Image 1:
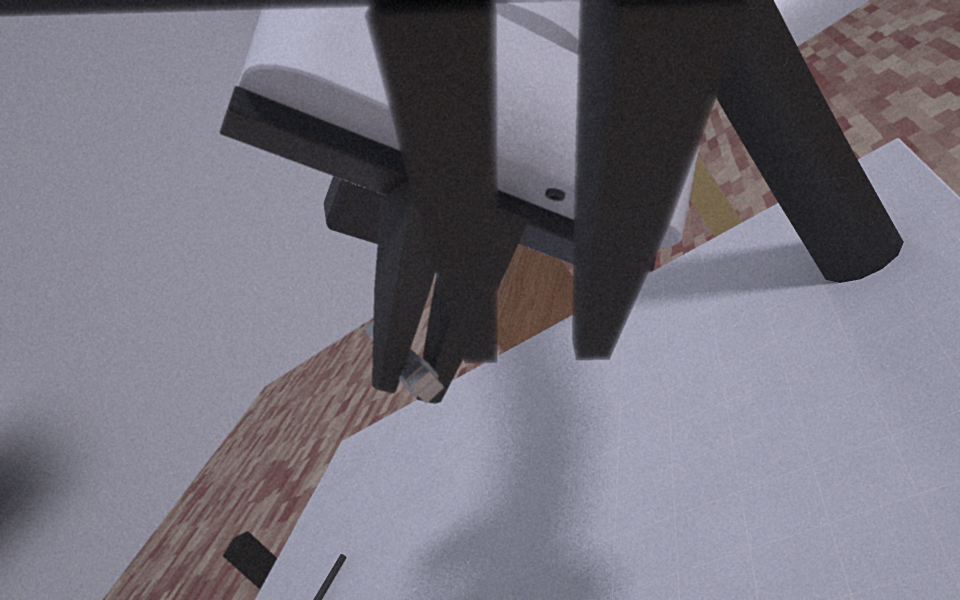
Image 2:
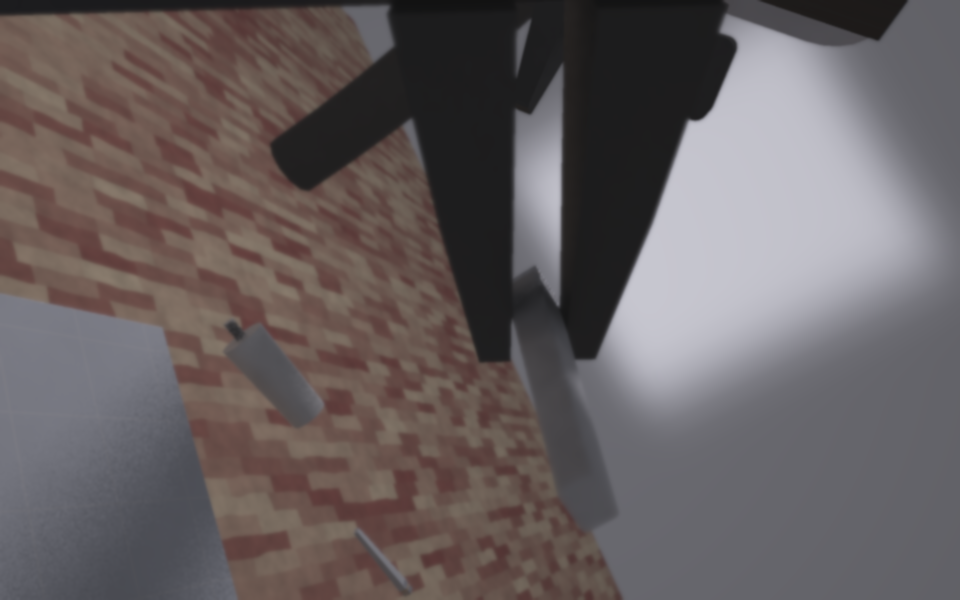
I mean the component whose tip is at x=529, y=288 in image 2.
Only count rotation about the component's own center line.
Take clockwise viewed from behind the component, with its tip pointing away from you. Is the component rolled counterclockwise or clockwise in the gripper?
Counterclockwise

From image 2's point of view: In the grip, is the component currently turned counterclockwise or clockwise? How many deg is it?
Counterclockwise, 31°

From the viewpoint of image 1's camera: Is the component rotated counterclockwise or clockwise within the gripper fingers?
Clockwise
